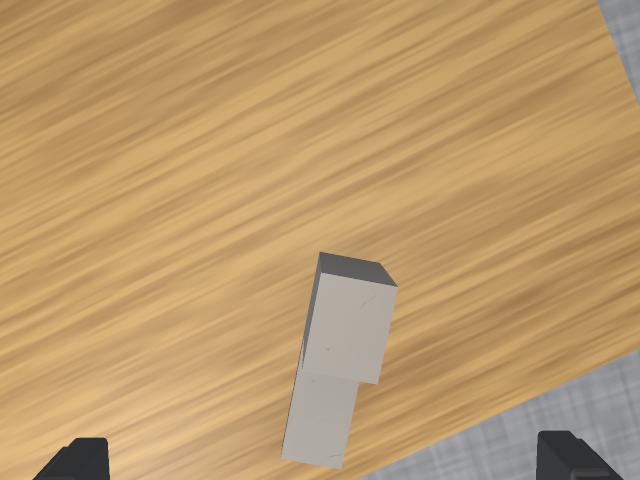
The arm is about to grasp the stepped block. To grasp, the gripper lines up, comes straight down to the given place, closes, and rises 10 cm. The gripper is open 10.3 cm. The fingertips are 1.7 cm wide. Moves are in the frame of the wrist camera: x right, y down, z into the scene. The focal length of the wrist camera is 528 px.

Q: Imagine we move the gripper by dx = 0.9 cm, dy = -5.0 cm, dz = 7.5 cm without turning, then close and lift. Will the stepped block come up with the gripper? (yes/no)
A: yes
